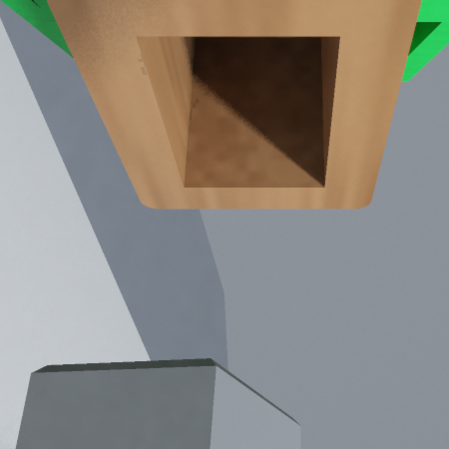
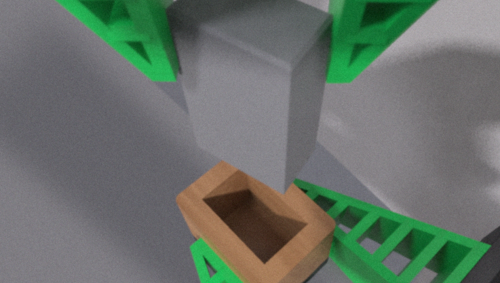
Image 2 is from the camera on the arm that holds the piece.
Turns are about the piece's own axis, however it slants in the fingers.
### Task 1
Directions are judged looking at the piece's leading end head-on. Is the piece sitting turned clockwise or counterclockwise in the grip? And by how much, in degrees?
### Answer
counterclockwise, 32°
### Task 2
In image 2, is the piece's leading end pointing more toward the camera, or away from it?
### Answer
away
